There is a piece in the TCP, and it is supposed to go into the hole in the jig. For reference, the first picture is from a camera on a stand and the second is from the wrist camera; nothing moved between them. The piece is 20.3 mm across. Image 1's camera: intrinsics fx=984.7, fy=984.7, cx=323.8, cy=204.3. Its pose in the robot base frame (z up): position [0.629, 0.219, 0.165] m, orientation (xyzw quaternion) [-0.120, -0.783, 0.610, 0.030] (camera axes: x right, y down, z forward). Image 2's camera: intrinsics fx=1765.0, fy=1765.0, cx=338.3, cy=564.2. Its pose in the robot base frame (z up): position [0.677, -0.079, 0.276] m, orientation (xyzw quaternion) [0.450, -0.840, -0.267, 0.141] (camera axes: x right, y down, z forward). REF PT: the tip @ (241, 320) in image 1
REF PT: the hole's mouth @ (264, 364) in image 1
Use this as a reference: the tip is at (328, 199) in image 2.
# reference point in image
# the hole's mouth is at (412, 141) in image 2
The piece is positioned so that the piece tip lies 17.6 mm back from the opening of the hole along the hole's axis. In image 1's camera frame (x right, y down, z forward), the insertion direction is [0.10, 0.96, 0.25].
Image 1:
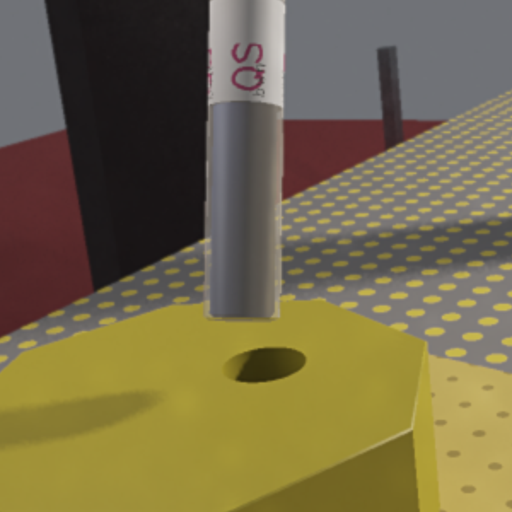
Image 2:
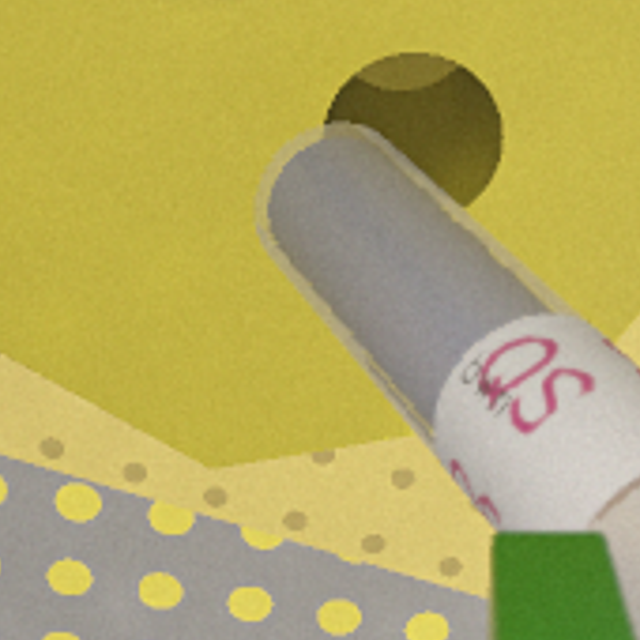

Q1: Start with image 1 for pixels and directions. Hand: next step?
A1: Tilt the piece's rear end 8° left and 19° closer to the camera, pivoting on its tip. Move the piece 4.6 mm right and 9.9 mm farther from the camera. Then slide it straight in.
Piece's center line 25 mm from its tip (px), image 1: (243, 226)
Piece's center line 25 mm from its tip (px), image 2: (405, 279)
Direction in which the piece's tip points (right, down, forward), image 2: [-0.35, -0.52, 0.78]
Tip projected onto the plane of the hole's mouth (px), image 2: (330, 145)
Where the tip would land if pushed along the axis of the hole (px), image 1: (249, 381)
